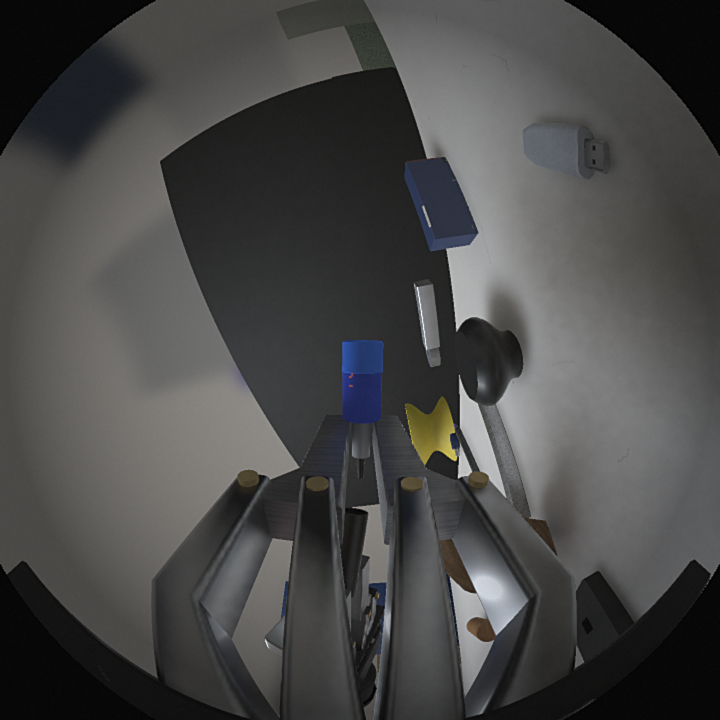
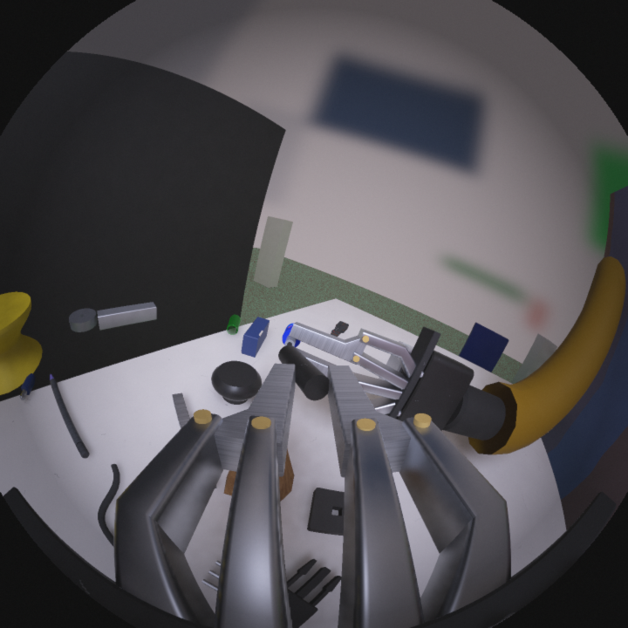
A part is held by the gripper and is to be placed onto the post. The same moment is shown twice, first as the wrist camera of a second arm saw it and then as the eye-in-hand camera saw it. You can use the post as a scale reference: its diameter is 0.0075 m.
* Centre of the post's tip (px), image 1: [360, 477]
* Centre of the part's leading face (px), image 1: [355, 511]
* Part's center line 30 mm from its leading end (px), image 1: [346, 570]
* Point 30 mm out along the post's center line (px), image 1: [359, 533]
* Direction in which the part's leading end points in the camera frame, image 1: [0.13, -0.94, 0.31]
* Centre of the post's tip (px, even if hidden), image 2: [288, 348]
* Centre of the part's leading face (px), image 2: [288, 354]
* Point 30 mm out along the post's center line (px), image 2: [282, 365]
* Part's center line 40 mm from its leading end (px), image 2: [315, 385]
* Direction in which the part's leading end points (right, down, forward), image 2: [-0.38, -0.15, 0.91]
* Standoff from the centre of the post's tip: 16.7 mm
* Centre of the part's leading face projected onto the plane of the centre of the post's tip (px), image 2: [290, 346]
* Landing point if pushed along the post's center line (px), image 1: [355, 477]
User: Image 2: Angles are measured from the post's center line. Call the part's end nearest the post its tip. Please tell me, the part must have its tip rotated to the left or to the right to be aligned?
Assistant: To the right.
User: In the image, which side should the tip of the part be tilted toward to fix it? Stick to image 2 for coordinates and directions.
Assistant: Right
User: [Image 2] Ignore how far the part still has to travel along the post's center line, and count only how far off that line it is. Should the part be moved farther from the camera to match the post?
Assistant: Yes
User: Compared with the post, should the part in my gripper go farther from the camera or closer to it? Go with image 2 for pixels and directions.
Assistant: It should go farther from the camera.
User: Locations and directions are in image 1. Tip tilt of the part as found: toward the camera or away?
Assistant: As found, the tip is tilted 20° away from the camera.
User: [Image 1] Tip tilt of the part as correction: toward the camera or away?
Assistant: As correction, the tip should be tilted 20° toward the camera.
